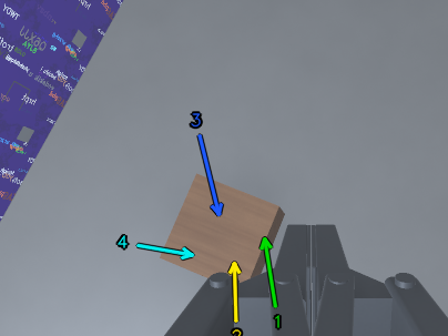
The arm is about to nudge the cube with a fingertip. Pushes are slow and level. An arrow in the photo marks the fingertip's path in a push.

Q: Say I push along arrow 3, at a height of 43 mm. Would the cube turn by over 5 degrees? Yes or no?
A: Yes
